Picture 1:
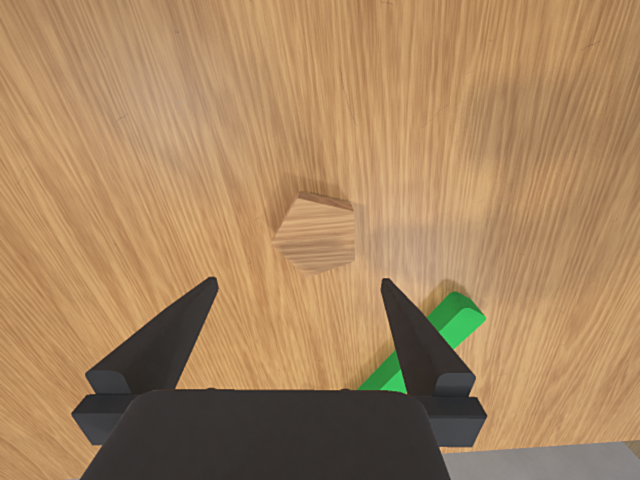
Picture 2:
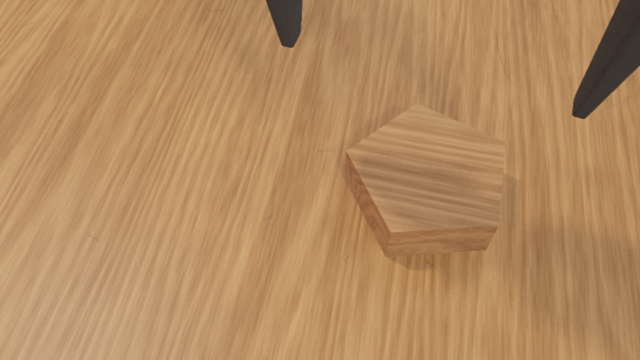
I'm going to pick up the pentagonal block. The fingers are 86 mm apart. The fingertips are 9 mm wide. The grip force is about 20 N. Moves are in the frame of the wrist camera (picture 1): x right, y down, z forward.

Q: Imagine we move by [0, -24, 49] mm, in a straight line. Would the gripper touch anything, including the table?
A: No

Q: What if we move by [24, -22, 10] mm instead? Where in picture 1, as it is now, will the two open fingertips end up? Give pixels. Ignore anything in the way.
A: [266, 240] and [419, 241]

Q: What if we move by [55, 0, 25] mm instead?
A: [321, 276] and [458, 277]

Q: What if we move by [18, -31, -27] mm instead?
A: [235, 220] and [440, 222]

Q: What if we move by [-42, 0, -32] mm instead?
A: [79, 296] and [294, 298]

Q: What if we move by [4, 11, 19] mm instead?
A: [236, 296] and [379, 297]

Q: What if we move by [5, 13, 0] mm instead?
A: [227, 307] and [390, 309]

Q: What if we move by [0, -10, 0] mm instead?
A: [217, 264] and [381, 265]

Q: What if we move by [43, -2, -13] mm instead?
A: [298, 284] and [479, 285]
